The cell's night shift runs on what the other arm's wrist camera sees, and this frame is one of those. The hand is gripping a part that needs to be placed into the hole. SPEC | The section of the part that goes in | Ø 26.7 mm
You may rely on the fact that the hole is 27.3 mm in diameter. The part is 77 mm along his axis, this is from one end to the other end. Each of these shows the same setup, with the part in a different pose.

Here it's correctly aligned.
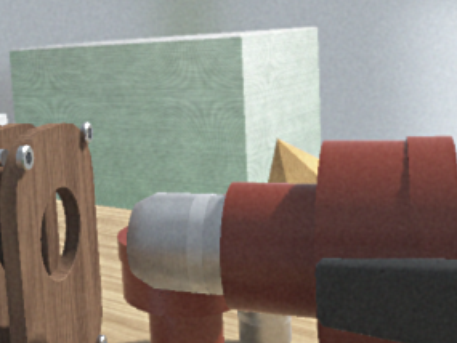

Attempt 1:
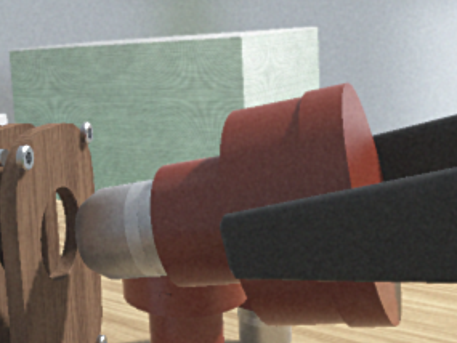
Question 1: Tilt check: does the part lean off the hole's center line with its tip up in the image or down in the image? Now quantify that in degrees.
down, 9 degrees

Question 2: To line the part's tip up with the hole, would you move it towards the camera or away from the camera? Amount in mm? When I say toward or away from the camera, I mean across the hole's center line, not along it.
towards, 2.1 mm

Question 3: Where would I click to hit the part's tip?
x=93, y=235

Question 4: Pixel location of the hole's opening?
x=61, y=233

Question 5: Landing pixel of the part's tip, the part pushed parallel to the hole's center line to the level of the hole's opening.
x=64, y=233

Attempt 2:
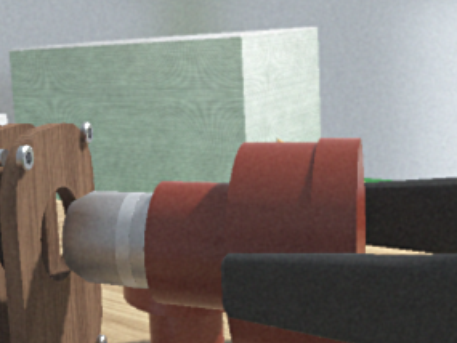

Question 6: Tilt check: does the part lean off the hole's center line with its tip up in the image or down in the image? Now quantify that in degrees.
0 degrees

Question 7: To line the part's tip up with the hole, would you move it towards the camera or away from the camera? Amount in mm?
towards, 0.2 mm

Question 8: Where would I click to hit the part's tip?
x=76, y=235

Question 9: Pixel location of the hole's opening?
x=61, y=233

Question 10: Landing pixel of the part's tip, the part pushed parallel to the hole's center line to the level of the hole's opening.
x=62, y=234
